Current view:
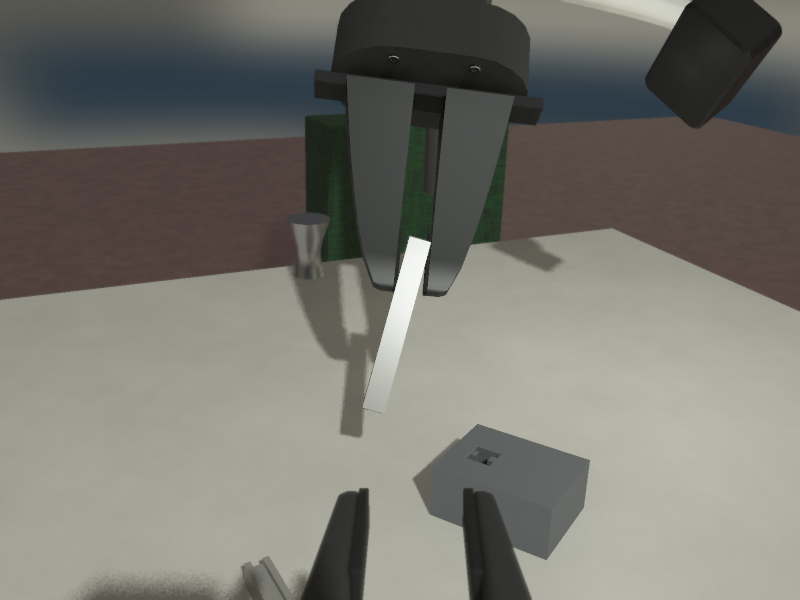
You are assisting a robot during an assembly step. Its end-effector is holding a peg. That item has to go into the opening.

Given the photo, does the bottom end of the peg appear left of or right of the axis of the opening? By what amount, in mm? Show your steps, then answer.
Tip at (372, 410), opening at (483, 455)
Gap along the axis ≈ 12.0 mm
Pushed straight in, it lands at (372, 437)
Its miss has a component of 111.6 px left
Scale that way ≈ 2.56 px/mm
Offset = 111.6 / 2.56 = 43.6 mm
Answer: Left, 43.6 mm

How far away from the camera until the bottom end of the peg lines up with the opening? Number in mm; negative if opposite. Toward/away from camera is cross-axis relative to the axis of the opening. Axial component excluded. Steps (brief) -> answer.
Tip at (372, 410), opening at (483, 455)
Gap along the axis ≈ 12.0 mm
Pushed straight in, it lands at (372, 437)
Its miss has a component of 12.2 px away from the camera
Scale that way ≈ 1.36 px/mm
Offset = 12.2 / 1.36 = 9.0 mm
Answer: -9.0

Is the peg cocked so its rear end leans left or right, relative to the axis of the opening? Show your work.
Tip at (372, 410)
50 mm back along its center line: (406, 289)
If it were straight, that would be at (375, 291)
The difference has a component of 27.3 px right
At about 2.59 px/mm, that's 27.3 / 2.59 = 10.5 mm
Its rear end leans asin(10.5 / 50) = 12° that way, so its tip points left
Answer: Right

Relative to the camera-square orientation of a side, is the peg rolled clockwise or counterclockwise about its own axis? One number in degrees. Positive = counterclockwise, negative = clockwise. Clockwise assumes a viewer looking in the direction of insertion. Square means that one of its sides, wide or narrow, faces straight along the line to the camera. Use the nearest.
3

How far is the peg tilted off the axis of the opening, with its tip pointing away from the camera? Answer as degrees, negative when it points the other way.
-32

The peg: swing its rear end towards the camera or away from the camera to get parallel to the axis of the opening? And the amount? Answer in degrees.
Towards, 32°

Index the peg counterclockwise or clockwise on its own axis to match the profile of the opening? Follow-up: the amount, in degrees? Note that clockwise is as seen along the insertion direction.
Clockwise, 32°

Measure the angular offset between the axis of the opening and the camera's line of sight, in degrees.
58°

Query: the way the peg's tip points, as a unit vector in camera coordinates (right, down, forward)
[-0.26, 0.95, -0.17]

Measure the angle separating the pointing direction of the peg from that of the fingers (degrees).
15°

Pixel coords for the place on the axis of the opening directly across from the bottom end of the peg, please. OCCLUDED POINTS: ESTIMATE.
(485, 428)
